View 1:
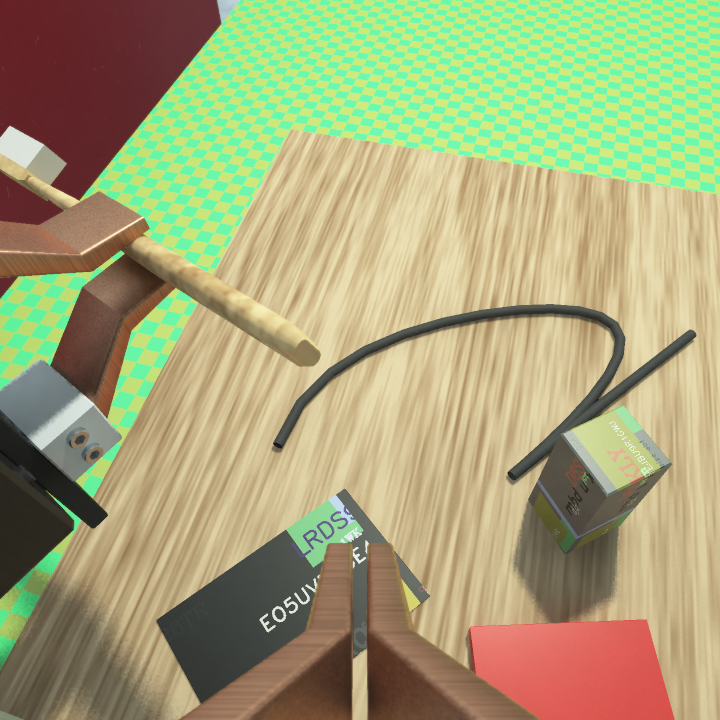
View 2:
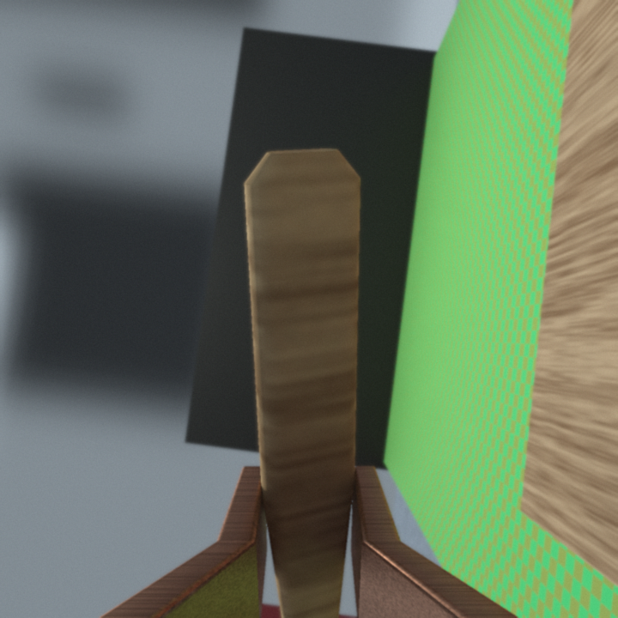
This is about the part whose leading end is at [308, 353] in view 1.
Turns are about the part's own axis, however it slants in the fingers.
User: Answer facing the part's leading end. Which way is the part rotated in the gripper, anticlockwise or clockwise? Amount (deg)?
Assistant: anticlockwise, 19 deg
